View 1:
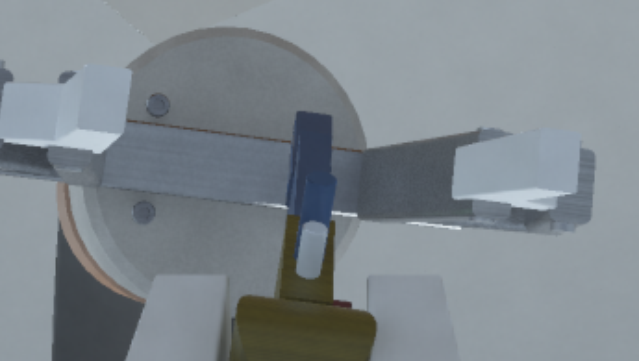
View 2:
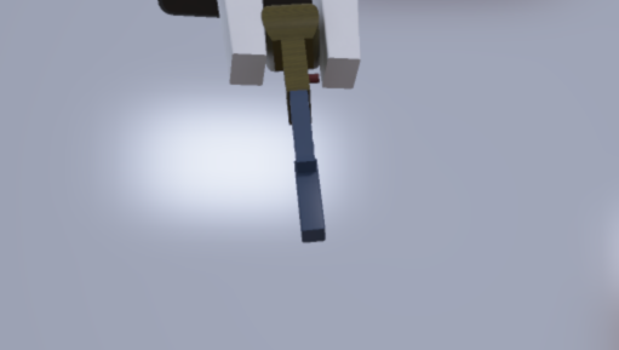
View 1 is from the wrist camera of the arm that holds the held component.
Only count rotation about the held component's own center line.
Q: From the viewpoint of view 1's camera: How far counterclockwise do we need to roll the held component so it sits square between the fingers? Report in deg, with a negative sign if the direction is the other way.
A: 9

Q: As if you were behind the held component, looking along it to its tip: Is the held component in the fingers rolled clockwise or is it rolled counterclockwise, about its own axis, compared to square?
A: clockwise

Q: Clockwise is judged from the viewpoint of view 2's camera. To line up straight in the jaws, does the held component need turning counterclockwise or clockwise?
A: clockwise

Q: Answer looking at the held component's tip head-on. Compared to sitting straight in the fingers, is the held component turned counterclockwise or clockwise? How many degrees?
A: 9° counterclockwise
